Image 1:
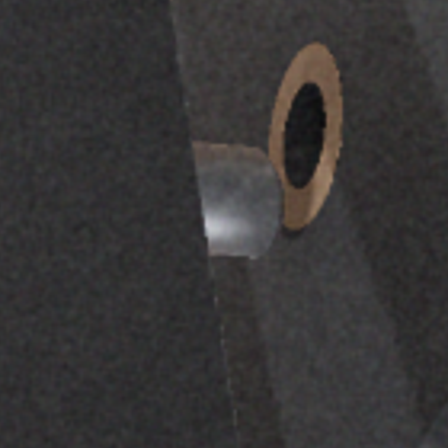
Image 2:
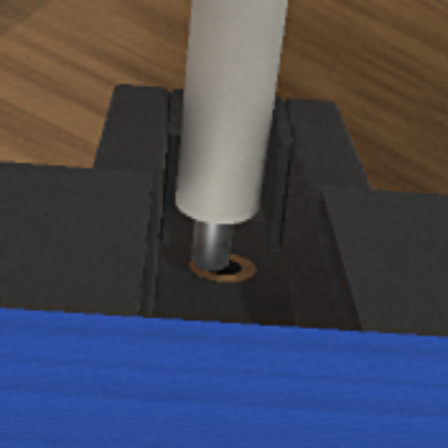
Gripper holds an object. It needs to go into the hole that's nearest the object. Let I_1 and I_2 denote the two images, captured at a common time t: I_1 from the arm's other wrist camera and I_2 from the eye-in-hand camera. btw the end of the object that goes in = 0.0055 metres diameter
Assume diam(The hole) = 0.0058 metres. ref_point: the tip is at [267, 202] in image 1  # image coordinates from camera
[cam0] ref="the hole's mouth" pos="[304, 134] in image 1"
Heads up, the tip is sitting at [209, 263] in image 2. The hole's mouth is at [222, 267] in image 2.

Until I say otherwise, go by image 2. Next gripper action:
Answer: Swing the object's back end 11° away from the viewer, pivoting on its tip. Shift the object 1.9 mm to the right and 3.5 mm away from the viewer. Then push it straight in.

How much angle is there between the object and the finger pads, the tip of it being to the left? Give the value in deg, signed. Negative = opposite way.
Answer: 1
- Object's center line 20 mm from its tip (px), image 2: [223, 144]
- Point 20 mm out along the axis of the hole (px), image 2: [235, 139]
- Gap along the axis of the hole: 2.0 mm
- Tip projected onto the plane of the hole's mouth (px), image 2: [208, 276]
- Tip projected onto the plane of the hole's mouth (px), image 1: [302, 211]
